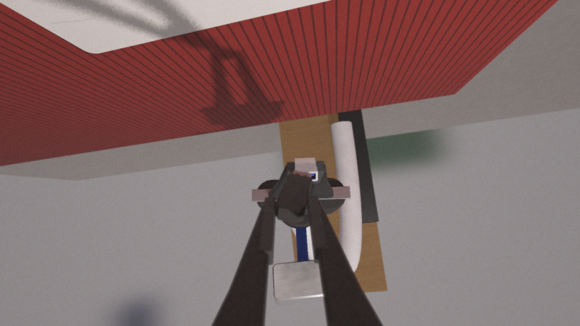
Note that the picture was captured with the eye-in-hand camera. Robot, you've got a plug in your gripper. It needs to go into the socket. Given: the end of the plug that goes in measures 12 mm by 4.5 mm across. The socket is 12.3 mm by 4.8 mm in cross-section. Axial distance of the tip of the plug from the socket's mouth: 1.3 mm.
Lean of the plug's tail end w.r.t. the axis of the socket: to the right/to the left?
Left
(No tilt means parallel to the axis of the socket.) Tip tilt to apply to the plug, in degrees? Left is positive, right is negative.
+10°
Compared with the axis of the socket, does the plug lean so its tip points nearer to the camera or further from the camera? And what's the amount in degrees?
6 degrees further
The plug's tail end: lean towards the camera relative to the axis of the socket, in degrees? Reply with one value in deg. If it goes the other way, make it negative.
6
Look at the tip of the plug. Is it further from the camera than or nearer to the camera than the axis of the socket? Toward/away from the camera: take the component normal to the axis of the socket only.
Nearer
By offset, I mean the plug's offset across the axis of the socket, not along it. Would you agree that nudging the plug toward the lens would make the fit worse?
Yes
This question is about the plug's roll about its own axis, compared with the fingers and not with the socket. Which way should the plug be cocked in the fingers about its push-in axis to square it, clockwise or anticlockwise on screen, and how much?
anticlockwise, 11°
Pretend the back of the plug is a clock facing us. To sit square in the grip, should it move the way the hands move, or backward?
It should move backward, 11°.
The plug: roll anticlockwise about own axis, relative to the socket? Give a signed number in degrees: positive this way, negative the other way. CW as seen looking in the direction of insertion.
-10
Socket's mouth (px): [306, 176]
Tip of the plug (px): [302, 174]
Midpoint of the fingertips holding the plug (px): [291, 202]
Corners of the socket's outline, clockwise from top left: [297, 173], [315, 173], [315, 179], [297, 180]
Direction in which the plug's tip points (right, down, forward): [0.17, -0.34, 0.92]
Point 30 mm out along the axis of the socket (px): [309, 200]
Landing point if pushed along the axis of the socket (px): [302, 174]
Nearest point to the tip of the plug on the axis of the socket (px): [306, 177]
